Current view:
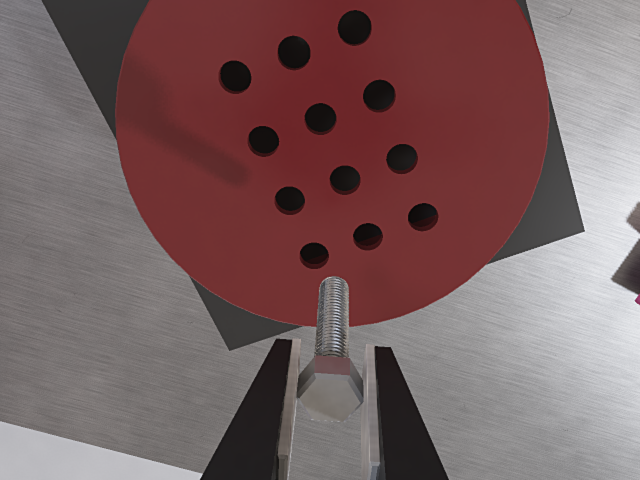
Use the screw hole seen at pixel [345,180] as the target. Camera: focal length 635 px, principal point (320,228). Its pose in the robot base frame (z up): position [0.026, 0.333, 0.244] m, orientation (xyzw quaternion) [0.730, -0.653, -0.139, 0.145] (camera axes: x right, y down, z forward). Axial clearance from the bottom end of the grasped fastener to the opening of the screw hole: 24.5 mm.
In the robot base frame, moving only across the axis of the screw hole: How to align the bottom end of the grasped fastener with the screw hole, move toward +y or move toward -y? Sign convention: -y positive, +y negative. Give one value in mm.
1

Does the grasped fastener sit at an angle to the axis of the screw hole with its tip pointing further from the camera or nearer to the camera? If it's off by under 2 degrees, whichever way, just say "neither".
Nearer

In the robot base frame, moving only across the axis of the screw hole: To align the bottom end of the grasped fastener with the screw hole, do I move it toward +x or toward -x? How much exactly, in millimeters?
+x, 14 mm

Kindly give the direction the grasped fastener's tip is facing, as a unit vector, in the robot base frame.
[0.06, -0.02, -1.00]

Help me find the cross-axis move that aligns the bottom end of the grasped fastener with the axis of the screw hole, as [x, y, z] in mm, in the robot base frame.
[14.5, -0.9, 0.0]

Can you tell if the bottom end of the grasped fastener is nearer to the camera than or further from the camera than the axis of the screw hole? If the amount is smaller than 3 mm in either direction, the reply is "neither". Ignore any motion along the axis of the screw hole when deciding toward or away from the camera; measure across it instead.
Further

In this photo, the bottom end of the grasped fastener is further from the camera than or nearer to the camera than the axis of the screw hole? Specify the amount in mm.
Further, 14 mm

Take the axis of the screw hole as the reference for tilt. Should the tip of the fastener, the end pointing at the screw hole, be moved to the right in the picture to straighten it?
No

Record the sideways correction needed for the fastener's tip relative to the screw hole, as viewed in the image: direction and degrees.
Left, 1.7°

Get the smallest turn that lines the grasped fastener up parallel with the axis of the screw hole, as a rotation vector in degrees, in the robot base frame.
[1, 3, 0]
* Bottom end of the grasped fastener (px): (334,288)
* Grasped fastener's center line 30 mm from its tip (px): (330,389)
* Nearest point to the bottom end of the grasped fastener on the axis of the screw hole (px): (347,221)
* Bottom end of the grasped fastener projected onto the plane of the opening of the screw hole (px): (333,238)
